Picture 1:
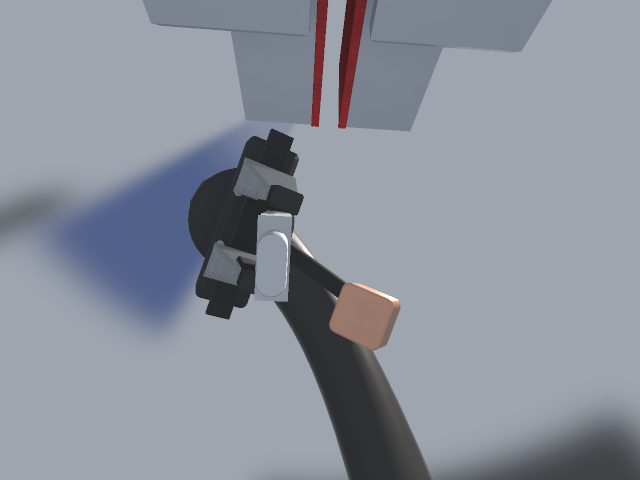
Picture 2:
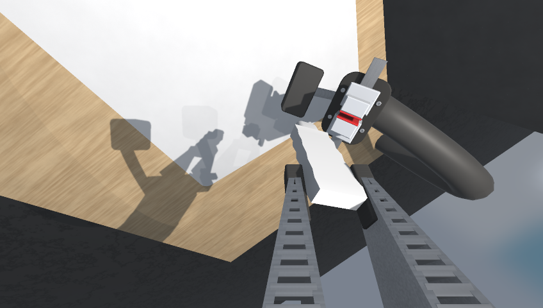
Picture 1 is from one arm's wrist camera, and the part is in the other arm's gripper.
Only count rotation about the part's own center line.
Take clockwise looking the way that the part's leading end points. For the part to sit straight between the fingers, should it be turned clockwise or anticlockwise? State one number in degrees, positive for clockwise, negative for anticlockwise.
-17

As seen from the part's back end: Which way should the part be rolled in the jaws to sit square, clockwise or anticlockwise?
anticlockwise

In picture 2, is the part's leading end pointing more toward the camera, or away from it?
away
